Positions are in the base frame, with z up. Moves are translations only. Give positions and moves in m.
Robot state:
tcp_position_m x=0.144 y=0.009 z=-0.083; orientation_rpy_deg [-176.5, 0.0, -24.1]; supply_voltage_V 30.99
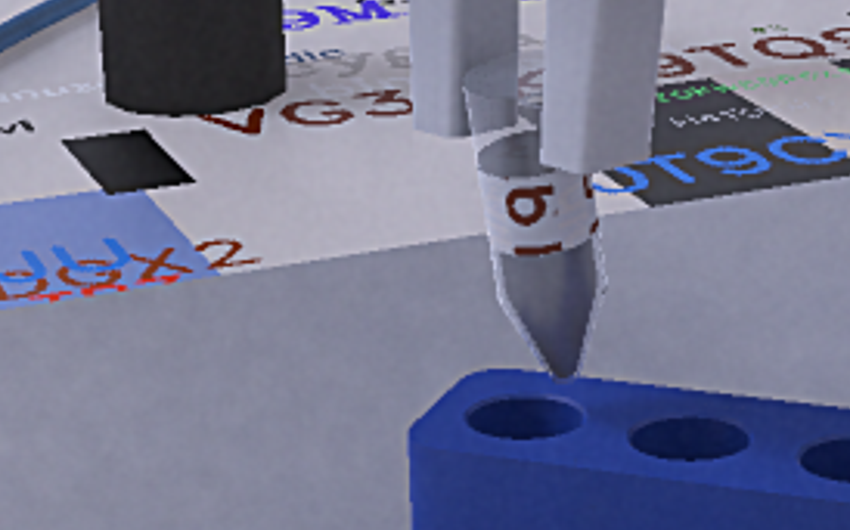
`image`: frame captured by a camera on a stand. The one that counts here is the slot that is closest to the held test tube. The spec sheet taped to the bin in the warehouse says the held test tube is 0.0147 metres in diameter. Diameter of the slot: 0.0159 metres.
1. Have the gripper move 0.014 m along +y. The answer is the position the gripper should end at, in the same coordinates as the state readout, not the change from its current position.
x=0.144 y=0.023 z=-0.083
